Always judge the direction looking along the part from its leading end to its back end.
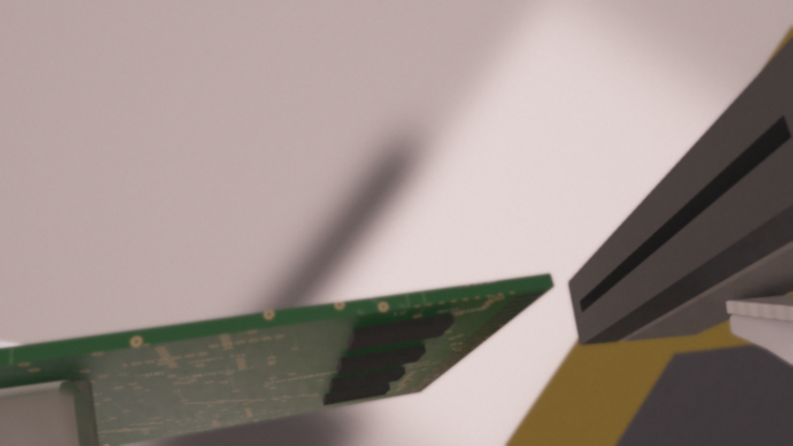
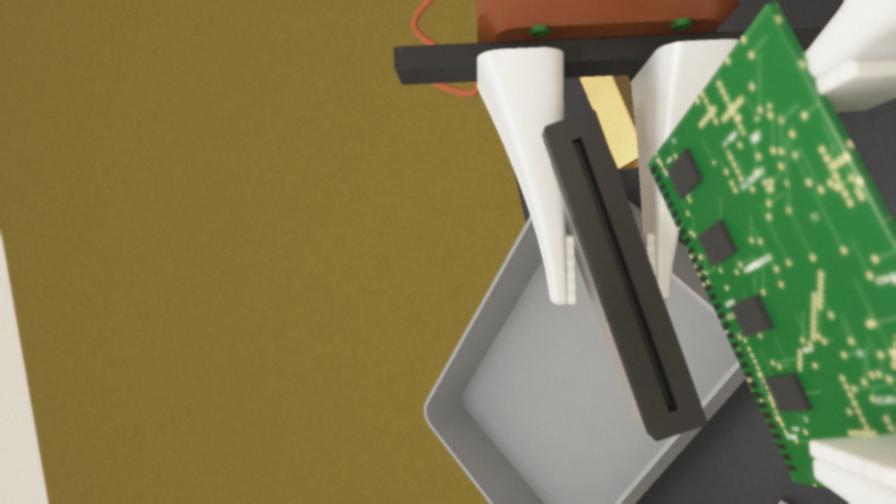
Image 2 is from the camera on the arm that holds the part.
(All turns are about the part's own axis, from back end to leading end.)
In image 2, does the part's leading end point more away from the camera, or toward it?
away
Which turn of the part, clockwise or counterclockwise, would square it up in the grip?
counterclockwise
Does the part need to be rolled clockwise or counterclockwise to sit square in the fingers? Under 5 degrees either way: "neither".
counterclockwise
